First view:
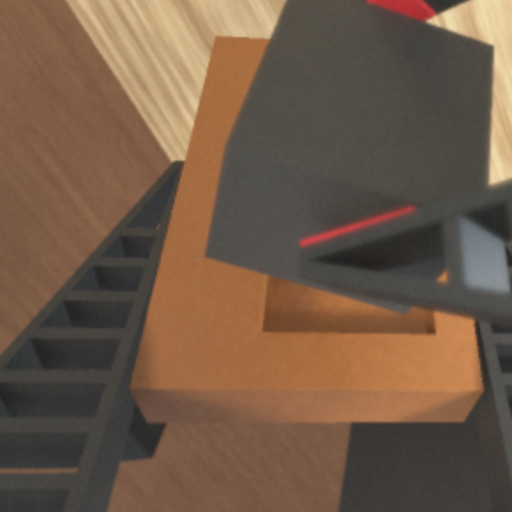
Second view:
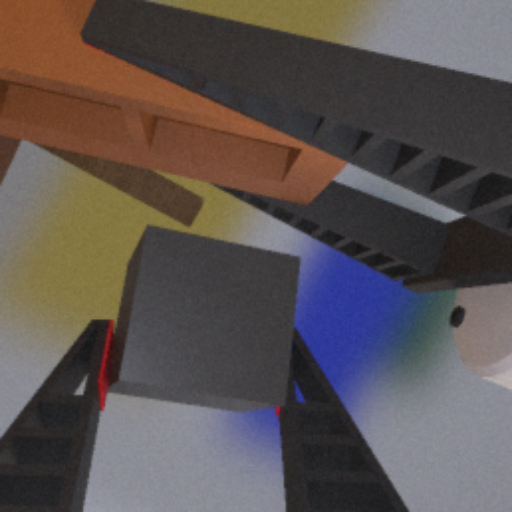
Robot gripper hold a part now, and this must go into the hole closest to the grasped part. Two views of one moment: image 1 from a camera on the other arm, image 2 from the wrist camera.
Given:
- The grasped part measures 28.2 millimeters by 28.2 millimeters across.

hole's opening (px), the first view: [348, 253]
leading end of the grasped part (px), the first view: [329, 198]
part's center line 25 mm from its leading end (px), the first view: [377, 95]
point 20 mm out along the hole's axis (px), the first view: [356, 187]
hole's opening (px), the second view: [218, 151]
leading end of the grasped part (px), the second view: [208, 260]
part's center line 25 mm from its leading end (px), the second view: [188, 390]
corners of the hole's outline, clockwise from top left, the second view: [138, 111], [302, 149], [281, 182], [149, 152]
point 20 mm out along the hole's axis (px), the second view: [195, 251]
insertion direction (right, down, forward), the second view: [0.21, -0.97, 0.13]
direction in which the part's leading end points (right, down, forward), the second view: [0.12, -0.94, 0.31]
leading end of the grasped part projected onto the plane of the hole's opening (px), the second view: [230, 159]
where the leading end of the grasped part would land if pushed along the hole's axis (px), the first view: [324, 266]
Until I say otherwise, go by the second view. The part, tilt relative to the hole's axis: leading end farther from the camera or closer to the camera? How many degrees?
farther, 11 degrees
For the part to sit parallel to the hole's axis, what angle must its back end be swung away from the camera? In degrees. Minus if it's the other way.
+11
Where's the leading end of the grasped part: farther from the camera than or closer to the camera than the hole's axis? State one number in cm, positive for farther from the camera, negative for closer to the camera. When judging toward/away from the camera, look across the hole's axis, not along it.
+0.42
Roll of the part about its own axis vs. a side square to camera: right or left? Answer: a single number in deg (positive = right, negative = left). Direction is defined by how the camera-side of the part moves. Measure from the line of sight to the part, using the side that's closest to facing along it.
+11
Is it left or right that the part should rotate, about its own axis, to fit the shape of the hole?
left
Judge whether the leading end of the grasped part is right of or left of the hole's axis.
right
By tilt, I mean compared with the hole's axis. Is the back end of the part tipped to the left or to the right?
right
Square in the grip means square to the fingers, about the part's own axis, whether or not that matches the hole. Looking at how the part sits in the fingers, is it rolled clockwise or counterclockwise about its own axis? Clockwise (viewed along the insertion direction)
clockwise
